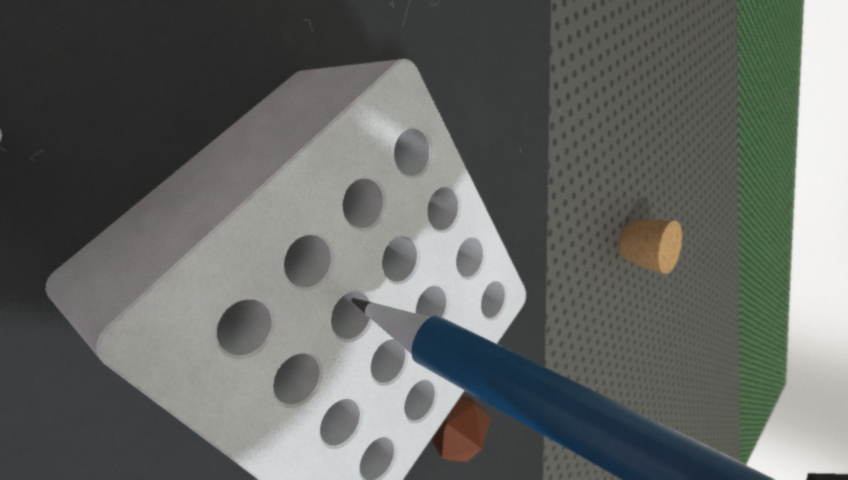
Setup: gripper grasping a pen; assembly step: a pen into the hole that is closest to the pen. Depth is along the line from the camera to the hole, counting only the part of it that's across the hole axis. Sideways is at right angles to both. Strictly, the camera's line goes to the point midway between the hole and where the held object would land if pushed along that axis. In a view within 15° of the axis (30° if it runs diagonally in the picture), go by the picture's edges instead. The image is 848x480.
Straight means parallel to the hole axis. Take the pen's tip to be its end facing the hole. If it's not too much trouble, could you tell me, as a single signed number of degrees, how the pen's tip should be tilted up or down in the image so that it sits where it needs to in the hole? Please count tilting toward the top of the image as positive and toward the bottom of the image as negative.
-4°
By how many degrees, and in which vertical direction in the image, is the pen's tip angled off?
4° up
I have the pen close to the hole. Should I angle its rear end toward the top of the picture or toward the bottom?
Top
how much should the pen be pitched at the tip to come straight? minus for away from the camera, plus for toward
-11°
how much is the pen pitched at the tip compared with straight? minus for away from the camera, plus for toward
+11°
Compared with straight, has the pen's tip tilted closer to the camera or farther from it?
Closer to the camera.
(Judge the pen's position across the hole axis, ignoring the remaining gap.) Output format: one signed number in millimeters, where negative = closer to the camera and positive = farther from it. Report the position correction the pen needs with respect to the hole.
3
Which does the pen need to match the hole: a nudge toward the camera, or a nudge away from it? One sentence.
It needs a nudge away from the camera.
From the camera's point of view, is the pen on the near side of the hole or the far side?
The near side.
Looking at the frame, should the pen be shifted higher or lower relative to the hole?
Lower
